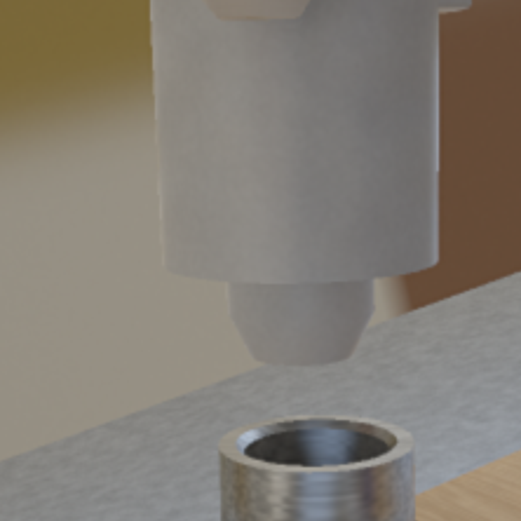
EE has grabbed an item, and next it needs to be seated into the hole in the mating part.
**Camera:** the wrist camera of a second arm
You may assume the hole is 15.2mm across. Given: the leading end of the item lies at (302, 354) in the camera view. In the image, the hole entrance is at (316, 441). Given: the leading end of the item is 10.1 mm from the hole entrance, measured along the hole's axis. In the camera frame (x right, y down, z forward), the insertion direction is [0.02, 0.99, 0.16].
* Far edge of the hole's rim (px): (315, 421)
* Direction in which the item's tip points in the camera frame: [0.02, 0.99, 0.16]
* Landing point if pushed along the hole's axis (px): (304, 451)
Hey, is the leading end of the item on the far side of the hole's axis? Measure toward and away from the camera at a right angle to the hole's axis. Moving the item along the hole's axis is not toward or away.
No
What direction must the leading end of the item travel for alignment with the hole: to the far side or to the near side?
Far side
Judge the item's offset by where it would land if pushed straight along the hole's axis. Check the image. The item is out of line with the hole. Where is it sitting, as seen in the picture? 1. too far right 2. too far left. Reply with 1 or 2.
2
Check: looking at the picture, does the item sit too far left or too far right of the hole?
Too far left
